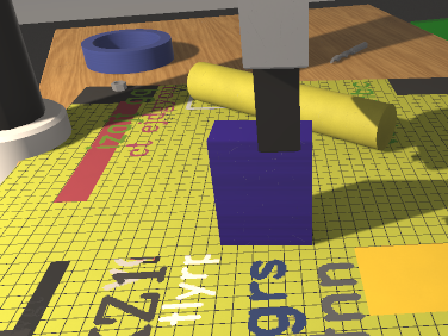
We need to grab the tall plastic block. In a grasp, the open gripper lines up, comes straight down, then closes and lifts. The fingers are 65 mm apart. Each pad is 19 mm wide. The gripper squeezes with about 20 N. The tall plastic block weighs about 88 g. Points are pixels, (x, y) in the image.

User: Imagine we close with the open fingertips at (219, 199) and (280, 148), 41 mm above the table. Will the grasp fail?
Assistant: No.
